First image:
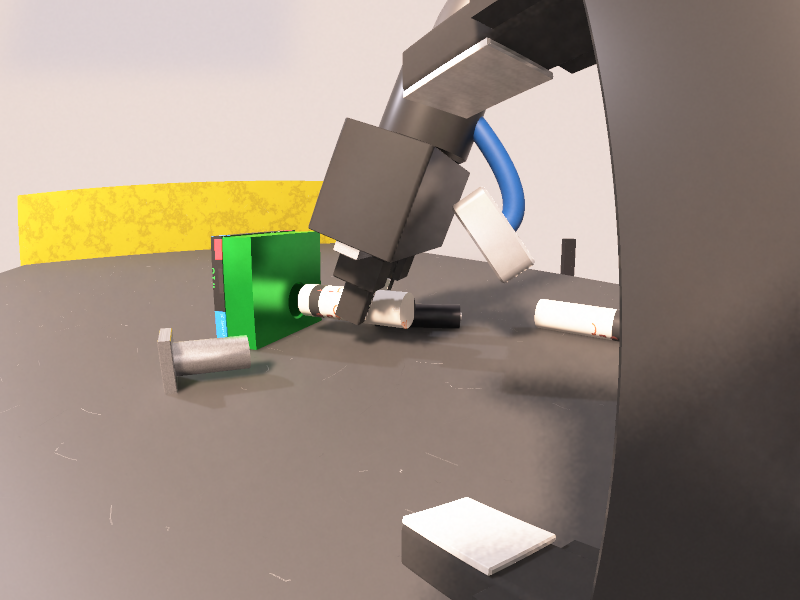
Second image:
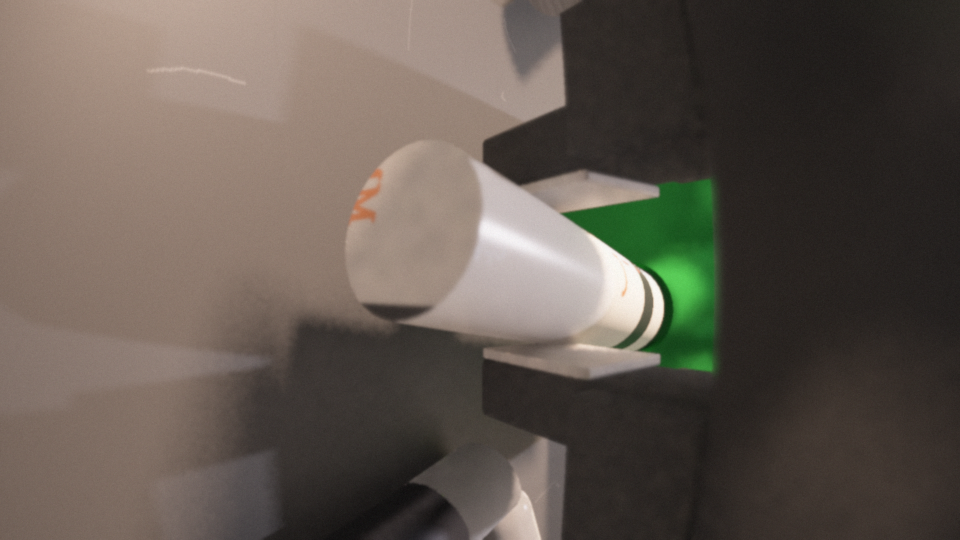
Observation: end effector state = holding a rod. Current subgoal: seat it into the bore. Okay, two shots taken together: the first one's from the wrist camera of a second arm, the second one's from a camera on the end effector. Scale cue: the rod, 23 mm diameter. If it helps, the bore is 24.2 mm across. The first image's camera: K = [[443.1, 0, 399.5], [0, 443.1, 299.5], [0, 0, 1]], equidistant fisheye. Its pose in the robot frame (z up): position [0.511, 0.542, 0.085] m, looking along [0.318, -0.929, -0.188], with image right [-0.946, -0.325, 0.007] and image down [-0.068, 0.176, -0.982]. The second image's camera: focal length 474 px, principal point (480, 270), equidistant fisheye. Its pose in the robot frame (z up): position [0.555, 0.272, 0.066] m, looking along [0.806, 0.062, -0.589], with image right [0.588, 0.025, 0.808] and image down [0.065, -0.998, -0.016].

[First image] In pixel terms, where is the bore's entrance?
(298, 300)
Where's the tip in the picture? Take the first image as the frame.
(307, 299)
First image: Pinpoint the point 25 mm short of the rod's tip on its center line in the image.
(336, 302)
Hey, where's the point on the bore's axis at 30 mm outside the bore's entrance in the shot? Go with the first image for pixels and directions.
(334, 303)
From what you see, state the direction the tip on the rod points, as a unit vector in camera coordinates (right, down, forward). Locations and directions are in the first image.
[-0.89, -0.09, 0.44]
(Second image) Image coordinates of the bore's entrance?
(627, 309)
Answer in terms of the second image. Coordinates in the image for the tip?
(621, 309)
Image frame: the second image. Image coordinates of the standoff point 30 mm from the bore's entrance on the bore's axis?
(585, 311)
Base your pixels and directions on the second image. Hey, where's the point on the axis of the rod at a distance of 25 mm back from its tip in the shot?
(584, 295)
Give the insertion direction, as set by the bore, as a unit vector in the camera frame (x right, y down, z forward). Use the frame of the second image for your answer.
[0.59, 0.06, 0.81]
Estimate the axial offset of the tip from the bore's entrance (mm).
8.3
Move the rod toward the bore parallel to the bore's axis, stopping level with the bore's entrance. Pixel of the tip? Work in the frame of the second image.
(630, 309)
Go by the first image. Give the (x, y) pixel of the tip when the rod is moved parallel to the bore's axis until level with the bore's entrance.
(298, 298)
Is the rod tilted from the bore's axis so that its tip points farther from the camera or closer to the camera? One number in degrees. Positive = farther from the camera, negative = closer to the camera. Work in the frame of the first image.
7
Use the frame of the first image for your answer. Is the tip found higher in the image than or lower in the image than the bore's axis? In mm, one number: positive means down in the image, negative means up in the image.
-0.9
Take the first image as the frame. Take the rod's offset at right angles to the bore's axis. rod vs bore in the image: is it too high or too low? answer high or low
high
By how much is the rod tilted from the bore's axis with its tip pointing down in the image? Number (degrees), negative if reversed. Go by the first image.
-1
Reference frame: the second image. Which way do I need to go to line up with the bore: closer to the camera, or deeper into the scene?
Deeper into the scene.
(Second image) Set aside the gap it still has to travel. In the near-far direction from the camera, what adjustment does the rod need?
Move it farther from the camera.
